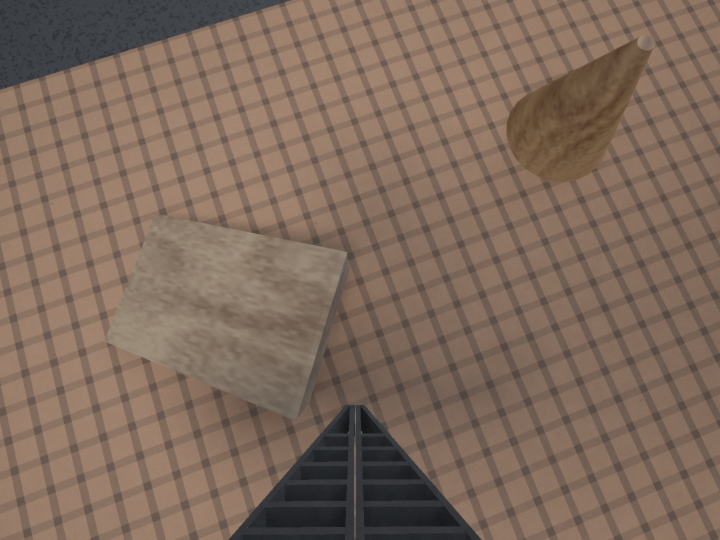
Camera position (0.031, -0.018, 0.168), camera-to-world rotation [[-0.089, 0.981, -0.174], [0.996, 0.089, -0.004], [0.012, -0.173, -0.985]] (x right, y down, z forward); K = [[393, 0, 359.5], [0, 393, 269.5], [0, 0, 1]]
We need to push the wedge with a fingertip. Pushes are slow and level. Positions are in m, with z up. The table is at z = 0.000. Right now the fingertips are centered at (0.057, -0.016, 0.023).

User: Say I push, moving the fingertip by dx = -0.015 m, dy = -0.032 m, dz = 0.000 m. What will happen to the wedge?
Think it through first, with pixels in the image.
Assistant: The push goes from (355, 416) to (269, 365).
In the image, it goes mostly left.
The center of mass is at (251, 311). Projected to the push's height, it's at (243, 309).
The push's line passes below the center of mass.
Pushing left, below the center of mass, turns it clockwise.
Answer: It slides, and turns clockwise by about 15° (seen from above).
